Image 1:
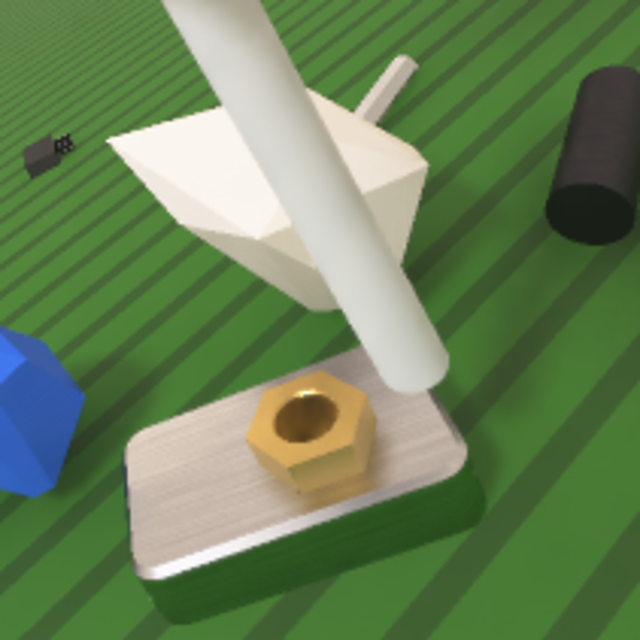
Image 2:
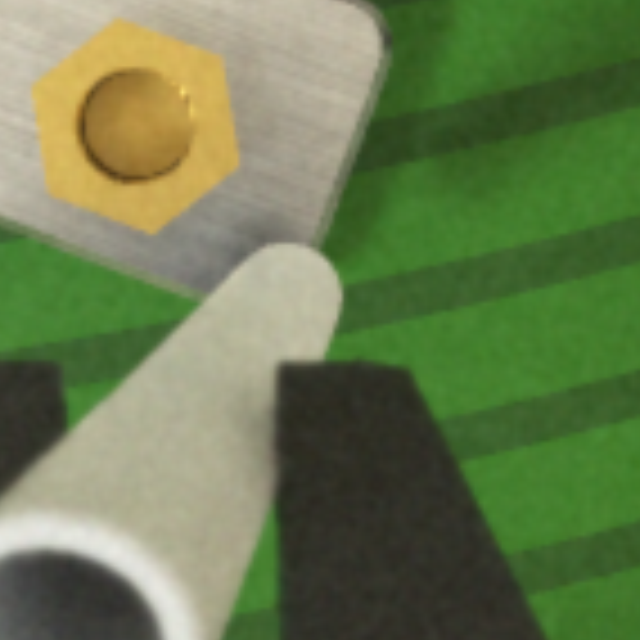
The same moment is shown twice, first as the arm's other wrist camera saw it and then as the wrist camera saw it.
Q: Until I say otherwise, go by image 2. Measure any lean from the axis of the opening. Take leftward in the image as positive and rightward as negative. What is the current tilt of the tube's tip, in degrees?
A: -6°

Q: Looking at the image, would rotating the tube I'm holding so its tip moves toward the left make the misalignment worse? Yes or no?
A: No

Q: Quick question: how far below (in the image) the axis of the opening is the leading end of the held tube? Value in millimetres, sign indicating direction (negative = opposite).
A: 15.5

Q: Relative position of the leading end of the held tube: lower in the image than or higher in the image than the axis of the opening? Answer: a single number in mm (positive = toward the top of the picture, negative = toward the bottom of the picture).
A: -15.5
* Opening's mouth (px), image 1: (304, 416)
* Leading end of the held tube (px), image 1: (414, 366)
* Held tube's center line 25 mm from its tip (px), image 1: (345, 242)
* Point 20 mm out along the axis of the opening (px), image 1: (261, 324)
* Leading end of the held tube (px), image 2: (286, 297)
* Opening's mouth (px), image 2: (135, 126)
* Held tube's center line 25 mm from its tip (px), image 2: (264, 331)
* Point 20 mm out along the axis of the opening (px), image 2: (127, 130)
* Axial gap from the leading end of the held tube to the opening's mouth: 10.3 mm
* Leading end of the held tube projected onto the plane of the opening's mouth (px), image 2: (281, 285)
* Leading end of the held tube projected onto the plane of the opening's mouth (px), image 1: (434, 416)
